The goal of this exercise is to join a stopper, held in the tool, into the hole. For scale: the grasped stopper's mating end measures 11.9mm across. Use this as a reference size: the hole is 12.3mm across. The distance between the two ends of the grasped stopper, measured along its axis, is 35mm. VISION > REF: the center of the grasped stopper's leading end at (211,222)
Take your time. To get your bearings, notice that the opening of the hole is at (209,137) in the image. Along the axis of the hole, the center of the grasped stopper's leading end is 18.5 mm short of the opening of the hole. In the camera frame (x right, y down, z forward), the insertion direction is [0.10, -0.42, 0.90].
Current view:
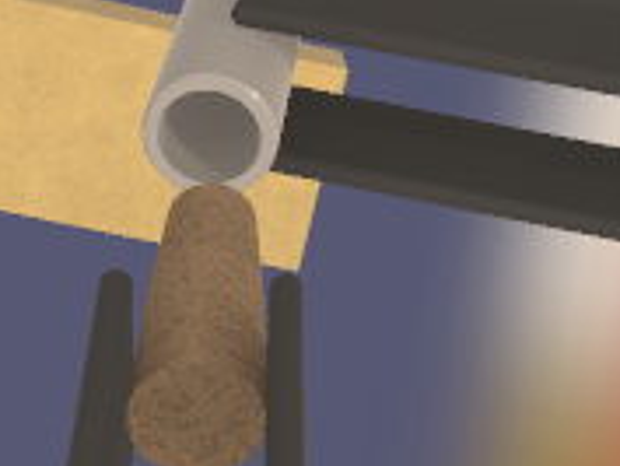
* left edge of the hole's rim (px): (158,123)
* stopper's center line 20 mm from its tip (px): (203,327)
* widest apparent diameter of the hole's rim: 105 px
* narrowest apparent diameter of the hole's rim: 91 px
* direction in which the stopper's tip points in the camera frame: [0.01, -0.43, 0.90]
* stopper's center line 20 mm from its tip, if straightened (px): (184,326)
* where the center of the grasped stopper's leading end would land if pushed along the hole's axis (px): (232,141)
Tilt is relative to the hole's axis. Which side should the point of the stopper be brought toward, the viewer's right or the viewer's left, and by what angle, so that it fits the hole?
The viewer's right, 5°
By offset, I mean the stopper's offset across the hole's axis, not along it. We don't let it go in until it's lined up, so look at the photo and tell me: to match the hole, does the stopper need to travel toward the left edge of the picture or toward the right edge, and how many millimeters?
Toward the left edge, 2.8 mm
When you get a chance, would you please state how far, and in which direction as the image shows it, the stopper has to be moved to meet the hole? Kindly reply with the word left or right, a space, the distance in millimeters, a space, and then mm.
left 2.8 mm
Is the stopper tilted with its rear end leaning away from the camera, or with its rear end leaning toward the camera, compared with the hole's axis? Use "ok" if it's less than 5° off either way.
ok
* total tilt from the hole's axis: 5°
